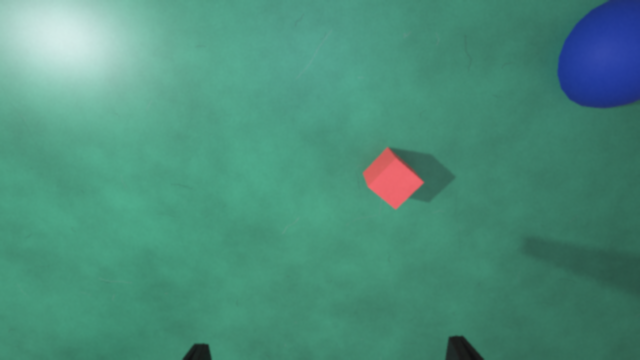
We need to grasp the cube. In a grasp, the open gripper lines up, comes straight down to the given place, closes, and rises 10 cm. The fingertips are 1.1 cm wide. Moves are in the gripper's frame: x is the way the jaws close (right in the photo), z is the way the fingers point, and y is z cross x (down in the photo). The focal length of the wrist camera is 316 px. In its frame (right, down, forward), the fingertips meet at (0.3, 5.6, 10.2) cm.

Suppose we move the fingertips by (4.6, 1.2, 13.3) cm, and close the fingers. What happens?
It slips out as the fingers close.

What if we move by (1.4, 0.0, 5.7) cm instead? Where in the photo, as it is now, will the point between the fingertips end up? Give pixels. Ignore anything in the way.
(353, 250)

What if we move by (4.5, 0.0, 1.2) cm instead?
(454, 319)

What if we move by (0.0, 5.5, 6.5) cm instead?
(327, 323)
